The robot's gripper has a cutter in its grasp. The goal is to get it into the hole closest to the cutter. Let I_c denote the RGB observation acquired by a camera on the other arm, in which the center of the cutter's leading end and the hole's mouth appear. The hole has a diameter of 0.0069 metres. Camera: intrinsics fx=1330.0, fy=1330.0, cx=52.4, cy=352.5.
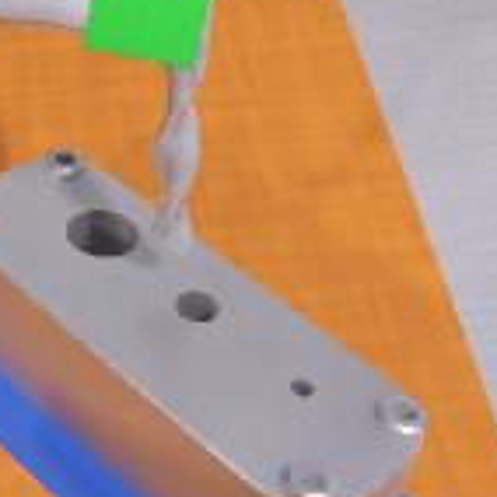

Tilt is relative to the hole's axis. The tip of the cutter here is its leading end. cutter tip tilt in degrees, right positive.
5
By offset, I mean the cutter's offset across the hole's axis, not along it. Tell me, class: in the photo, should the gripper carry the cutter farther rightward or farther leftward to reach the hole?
It should carry it farther rightward.
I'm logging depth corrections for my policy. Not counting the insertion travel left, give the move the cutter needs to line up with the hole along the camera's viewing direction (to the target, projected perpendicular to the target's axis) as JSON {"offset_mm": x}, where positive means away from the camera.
{"offset_mm": -3}
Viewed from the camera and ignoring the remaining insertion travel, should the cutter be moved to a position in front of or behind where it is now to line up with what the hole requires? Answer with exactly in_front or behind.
in_front
